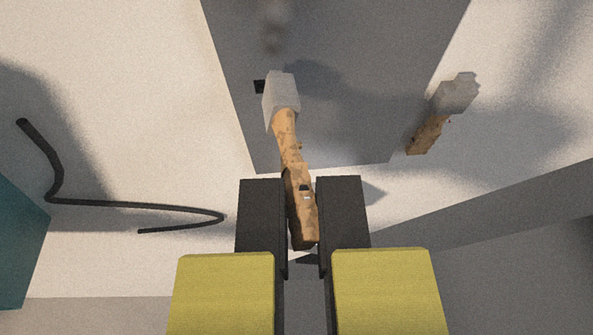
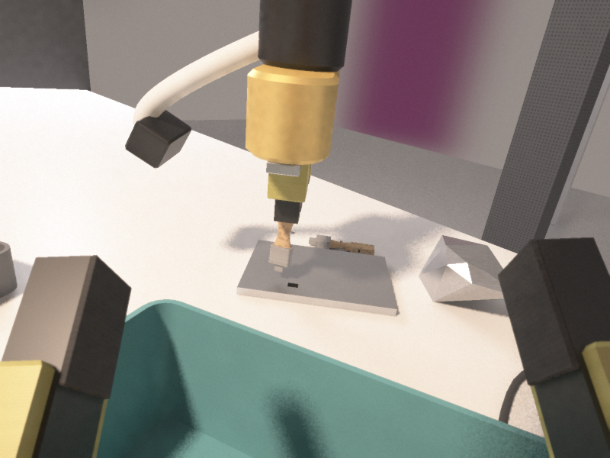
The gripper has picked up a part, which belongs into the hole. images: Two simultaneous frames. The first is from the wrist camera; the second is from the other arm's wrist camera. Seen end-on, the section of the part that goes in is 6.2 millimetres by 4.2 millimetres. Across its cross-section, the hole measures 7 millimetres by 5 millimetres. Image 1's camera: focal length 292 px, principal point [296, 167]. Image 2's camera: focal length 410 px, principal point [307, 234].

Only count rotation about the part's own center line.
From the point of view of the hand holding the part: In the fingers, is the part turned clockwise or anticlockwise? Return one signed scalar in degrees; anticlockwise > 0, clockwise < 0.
-15
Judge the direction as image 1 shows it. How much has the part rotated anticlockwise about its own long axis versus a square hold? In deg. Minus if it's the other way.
-15
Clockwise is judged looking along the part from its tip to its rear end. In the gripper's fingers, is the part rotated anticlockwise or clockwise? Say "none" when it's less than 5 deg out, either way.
Anticlockwise
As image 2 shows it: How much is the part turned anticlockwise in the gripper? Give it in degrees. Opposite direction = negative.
-15
